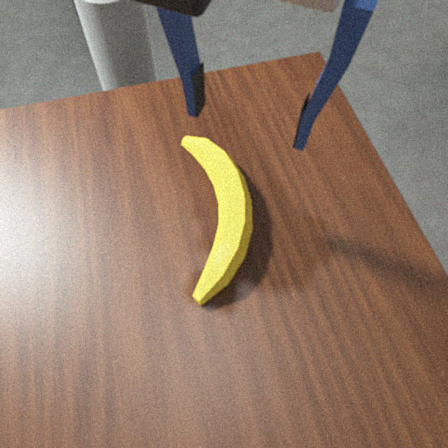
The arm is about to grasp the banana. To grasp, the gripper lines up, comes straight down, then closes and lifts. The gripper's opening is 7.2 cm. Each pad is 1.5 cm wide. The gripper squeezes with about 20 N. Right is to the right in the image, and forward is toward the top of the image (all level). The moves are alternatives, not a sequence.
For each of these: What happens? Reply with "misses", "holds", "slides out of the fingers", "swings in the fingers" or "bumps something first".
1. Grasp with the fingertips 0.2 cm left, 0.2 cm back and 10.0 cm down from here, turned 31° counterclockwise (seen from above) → holds
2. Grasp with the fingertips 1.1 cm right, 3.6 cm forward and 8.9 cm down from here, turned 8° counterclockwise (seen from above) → bumps something first
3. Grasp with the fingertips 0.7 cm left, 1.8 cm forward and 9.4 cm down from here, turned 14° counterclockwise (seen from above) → holds
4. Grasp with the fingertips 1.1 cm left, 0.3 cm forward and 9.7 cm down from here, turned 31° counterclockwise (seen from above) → holds
